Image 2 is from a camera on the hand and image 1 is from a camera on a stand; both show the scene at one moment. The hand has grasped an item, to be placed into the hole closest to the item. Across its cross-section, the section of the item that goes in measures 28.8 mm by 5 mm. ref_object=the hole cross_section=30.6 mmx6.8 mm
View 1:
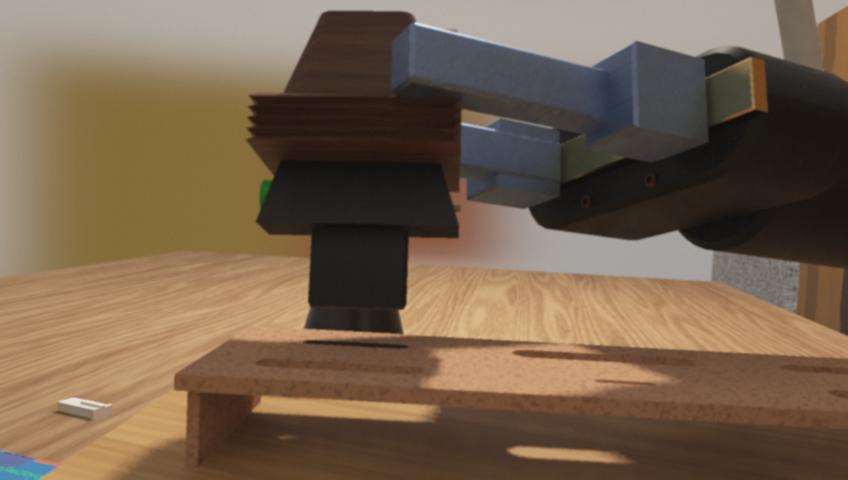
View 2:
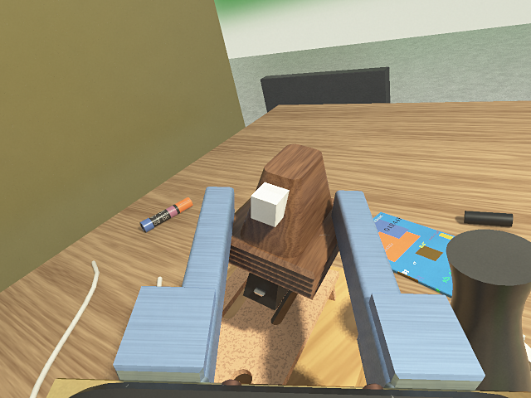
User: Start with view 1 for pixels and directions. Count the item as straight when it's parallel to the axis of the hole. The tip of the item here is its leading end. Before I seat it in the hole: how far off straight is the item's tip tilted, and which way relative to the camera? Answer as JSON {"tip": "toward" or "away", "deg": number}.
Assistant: {"tip": "toward", "deg": 15}
